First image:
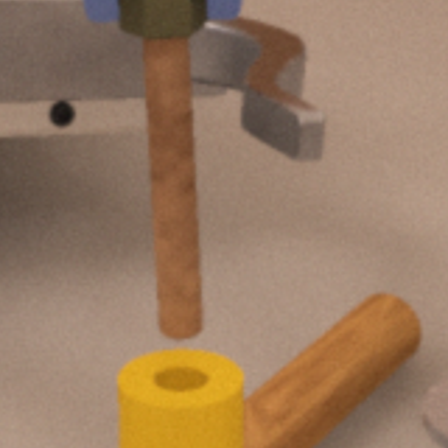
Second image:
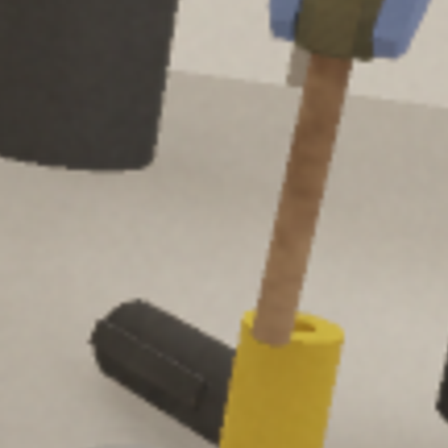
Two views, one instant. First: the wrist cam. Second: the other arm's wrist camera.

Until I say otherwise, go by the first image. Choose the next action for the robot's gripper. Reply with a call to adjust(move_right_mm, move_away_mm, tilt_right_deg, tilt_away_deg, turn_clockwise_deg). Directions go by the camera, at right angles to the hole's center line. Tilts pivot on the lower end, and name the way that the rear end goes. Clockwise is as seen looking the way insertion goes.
adjust(-0.2, -10.2, 2, 0, 0)
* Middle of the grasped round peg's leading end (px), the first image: [181, 331]
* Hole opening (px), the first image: [180, 377]
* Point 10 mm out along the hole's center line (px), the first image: [179, 290]
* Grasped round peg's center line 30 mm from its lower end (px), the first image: [167, 74]
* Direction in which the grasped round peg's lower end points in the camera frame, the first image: [0.05, 0.96, 0.28]
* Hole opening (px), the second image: [293, 324]
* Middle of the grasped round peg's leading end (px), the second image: [269, 340]
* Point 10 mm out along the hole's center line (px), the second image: [307, 250]
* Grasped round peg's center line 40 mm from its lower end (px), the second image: [342, 11]
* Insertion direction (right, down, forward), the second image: [-0.14, 0.94, 0.31]
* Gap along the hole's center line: 0.4 mm
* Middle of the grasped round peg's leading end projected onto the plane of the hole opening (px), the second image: [269, 343]
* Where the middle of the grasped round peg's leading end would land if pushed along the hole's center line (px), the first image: [181, 334]
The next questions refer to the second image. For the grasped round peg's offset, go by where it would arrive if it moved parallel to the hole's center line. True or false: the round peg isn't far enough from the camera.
True
